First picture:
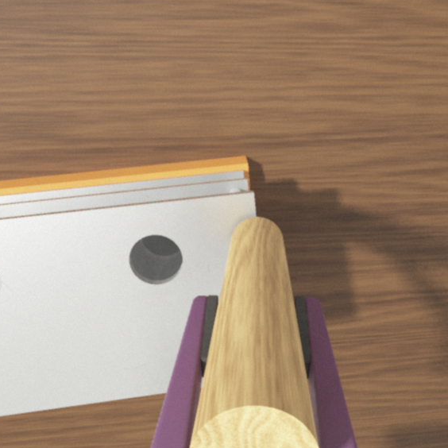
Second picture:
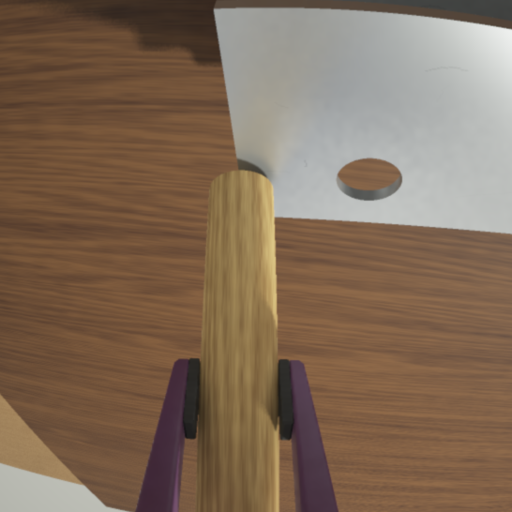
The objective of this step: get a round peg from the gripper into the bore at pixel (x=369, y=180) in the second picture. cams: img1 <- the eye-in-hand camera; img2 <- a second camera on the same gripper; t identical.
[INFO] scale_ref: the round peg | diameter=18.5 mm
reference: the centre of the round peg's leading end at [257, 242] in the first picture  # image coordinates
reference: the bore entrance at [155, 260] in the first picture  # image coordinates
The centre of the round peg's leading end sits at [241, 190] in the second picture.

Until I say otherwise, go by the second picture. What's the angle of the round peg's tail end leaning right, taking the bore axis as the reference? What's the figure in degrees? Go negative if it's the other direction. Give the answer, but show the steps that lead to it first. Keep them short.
Tip at [241, 190]
50 mm back along its center line: [239, 358]
If it were straight, that would be at [216, 356]
The difference has a component of 22.0 px right
At about 4.13 px/mm, that's 22.0 / 4.13 = 5.3 mm
Its tail end leans asin(5.3 / 50) = 6° that way, so its tip points left
=> +6
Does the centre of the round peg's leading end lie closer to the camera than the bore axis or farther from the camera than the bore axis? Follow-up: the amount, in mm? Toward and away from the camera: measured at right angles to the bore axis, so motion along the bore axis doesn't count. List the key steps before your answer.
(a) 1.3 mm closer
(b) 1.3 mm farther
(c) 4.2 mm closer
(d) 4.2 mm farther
The second picture: tip at [241, 190], bore at [369, 180]
The first picture: tip at [257, 242], bore at [155, 260]
Let g be the gap along the axis, d the offset away from the second picture's camera, and s the offset to the right in the second picture
s ≈ -36.4 mm
In the second picture it looks 1.2 mm out along the axis: 0.77 g + 0.63 d + 0.11 s = 1.2
In the first picture it looks -15.9 mm out along the axis: 0.35 g - 0.86 d + 0.37 s = -15.9
Solving: g = 3.3 mm, d = 4.2 mm
=> d
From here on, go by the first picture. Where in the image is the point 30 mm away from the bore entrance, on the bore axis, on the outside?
[145, 294]
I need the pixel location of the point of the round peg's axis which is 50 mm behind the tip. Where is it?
[256, 301]
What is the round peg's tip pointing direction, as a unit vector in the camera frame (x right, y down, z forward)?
[0.00, -0.25, 0.97]
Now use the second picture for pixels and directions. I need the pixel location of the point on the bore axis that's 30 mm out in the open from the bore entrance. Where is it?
[372, 273]
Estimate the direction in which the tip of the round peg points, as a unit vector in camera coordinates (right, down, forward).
[0.01, -0.89, 0.46]
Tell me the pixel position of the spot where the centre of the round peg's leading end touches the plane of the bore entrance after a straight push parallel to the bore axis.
[242, 181]
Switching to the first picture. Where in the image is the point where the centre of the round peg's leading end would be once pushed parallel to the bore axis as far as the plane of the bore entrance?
[256, 239]
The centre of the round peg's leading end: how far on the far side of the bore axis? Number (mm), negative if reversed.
-7.9
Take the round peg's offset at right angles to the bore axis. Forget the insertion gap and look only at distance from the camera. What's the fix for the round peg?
Move it away from the camera.
